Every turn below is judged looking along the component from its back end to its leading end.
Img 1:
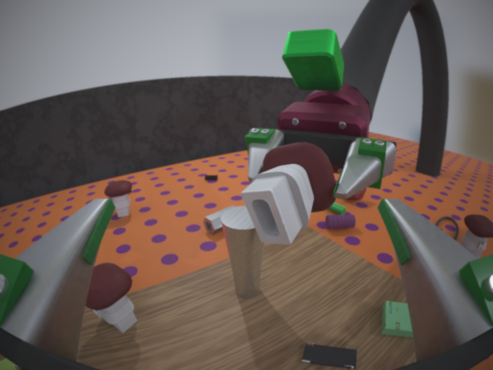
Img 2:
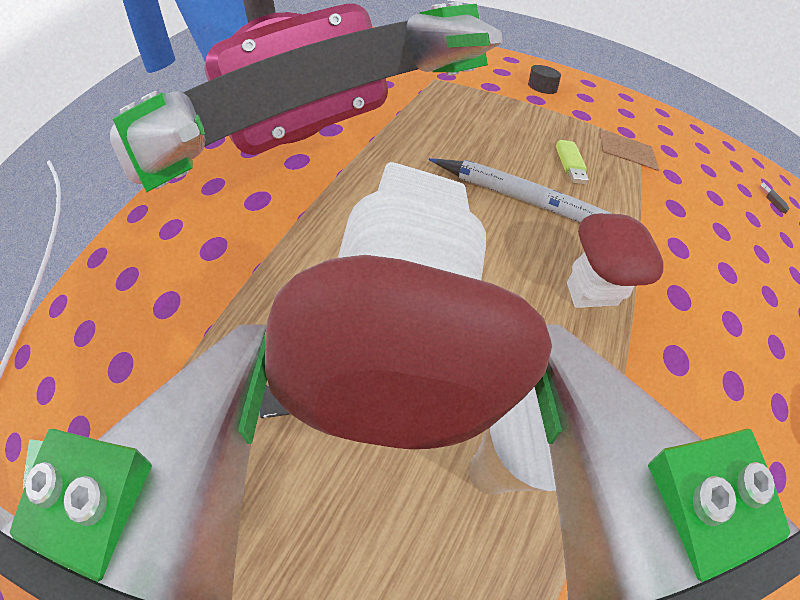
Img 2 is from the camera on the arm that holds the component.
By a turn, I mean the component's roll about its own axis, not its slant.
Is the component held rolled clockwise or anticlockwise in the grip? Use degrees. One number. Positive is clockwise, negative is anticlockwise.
17
